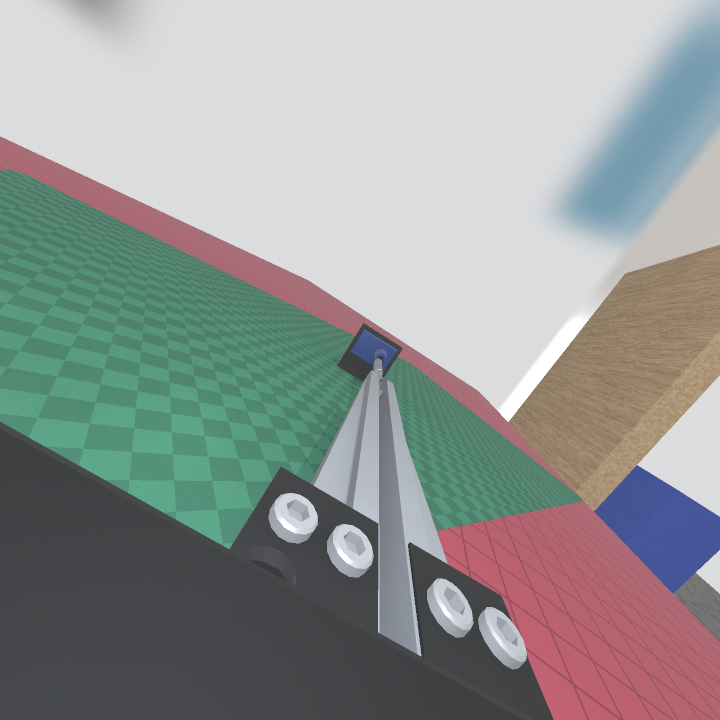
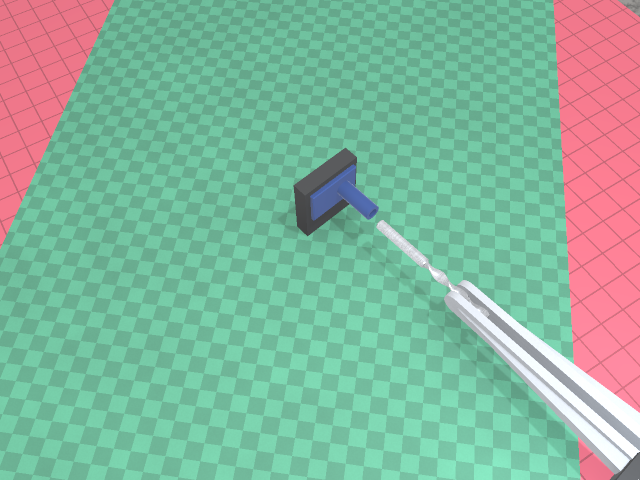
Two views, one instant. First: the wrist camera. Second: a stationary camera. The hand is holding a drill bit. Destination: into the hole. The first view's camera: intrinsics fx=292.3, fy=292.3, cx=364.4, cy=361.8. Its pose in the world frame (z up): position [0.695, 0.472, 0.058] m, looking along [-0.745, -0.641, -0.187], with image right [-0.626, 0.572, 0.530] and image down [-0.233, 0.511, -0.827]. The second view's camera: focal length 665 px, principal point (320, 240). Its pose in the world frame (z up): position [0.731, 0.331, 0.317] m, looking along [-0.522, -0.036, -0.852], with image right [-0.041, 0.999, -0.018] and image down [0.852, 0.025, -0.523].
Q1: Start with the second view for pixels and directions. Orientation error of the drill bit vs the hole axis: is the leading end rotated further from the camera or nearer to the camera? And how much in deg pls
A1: 0 deg
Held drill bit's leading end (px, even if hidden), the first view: (378, 362)
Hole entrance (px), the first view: (380, 359)
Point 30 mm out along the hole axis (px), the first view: (381, 368)
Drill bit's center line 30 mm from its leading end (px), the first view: (377, 372)
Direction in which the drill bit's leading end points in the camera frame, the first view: [0.05, -0.19, 0.98]
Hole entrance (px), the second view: (372, 213)
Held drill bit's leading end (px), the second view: (379, 223)
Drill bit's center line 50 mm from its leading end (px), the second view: (450, 286)
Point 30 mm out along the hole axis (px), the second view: (414, 249)
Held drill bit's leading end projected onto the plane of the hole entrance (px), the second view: (370, 216)
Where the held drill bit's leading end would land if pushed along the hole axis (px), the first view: (378, 360)
